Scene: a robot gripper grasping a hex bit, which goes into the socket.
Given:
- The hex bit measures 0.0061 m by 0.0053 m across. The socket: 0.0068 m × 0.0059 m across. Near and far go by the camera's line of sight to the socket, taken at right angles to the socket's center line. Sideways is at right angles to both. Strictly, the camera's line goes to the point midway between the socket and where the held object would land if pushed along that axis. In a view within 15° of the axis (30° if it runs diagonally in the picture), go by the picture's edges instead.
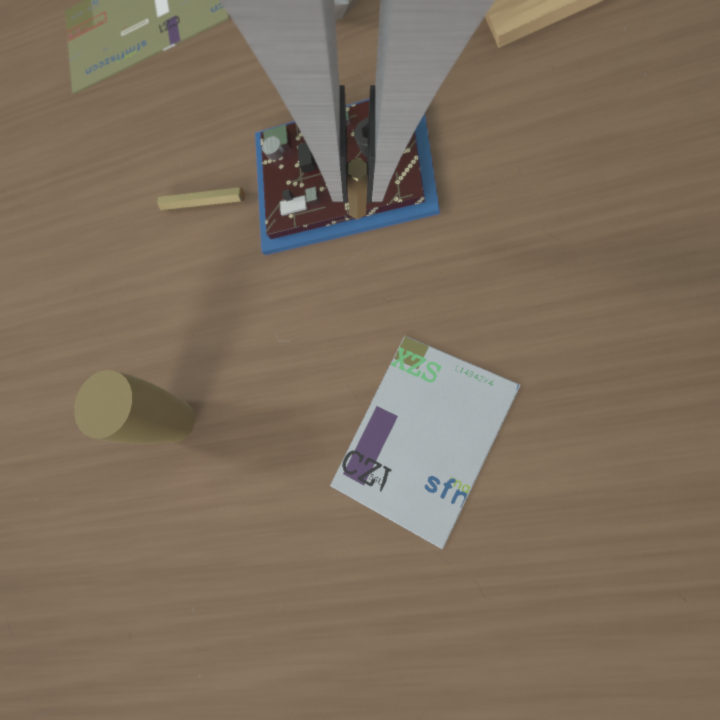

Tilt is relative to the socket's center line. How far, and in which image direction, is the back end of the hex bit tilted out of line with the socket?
9.5° to the right
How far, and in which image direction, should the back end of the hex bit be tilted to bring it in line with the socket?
9.5° to the left
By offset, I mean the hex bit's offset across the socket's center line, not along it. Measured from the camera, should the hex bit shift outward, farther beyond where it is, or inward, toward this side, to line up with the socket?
Outward
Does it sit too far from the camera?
No.
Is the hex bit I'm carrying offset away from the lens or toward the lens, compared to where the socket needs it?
It's offset toward the lens.
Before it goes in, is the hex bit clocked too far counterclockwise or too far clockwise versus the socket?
clockwise
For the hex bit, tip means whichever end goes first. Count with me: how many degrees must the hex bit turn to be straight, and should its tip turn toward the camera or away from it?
19.6 degrees, toward the camera.
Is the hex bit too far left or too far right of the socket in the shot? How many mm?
Left, 15.5 mm
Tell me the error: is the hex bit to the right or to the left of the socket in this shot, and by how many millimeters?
To the left, 15.5 millimeters
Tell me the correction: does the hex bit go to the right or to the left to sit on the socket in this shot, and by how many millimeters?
To the right, 15.5 millimeters
